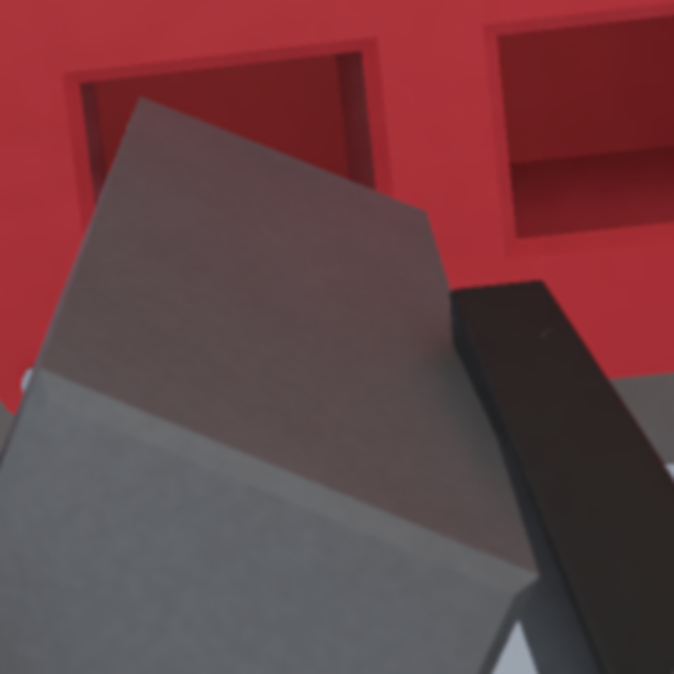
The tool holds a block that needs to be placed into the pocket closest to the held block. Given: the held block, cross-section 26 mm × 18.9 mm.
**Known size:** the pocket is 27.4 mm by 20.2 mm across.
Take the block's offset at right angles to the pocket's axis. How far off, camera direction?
2.4 mm too far from the camera.
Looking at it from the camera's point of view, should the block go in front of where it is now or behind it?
front
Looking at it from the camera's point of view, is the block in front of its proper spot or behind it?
behind
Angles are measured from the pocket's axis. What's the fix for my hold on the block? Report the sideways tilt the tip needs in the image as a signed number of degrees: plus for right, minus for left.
-4°
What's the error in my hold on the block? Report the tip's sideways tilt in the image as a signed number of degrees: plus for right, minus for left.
4°
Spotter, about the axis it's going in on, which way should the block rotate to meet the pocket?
Counterclockwise
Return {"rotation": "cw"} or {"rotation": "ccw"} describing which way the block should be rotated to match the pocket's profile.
{"rotation": "ccw"}
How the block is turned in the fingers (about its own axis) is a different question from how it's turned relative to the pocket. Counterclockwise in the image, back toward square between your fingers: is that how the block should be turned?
Yes
